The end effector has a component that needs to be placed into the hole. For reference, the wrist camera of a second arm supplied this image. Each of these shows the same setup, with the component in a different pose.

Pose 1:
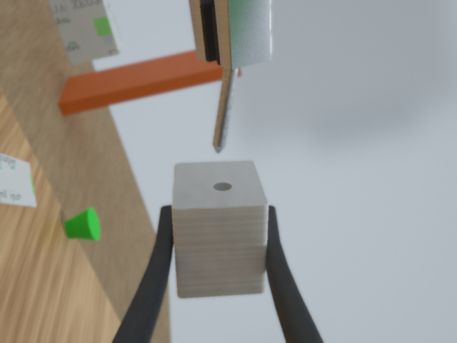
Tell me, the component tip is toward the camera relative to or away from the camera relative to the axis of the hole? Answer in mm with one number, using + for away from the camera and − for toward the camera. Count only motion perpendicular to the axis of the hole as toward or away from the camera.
+3
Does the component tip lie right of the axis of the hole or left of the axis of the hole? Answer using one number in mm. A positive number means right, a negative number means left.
-1
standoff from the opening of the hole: 10 mm

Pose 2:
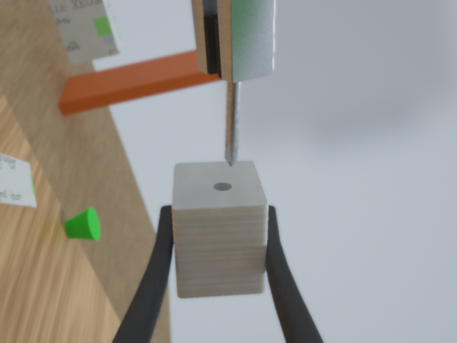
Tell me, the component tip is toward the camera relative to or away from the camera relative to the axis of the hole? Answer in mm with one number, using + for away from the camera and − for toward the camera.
+2
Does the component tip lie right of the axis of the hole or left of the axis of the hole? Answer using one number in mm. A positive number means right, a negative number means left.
+3
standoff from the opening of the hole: 7 mm

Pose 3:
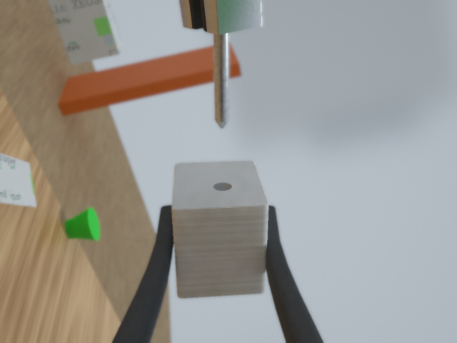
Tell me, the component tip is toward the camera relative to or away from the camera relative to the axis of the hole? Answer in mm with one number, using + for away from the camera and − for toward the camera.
0
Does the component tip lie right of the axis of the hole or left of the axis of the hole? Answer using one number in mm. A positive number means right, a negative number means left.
0
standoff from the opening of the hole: 20 mm

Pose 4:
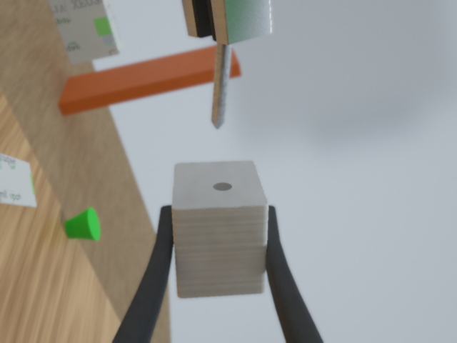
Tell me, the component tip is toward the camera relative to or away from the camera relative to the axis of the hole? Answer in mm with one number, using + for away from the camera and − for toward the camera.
+4
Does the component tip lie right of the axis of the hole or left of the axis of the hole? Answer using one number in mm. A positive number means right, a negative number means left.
-1
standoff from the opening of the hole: 18 mm

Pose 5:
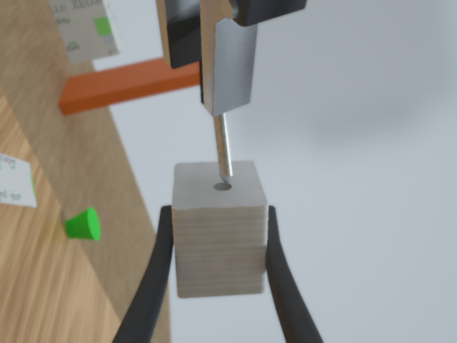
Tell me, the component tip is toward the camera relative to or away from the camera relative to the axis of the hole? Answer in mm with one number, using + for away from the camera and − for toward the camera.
+1
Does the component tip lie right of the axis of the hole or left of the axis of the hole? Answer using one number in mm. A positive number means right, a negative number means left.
+2
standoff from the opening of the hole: 0 mm
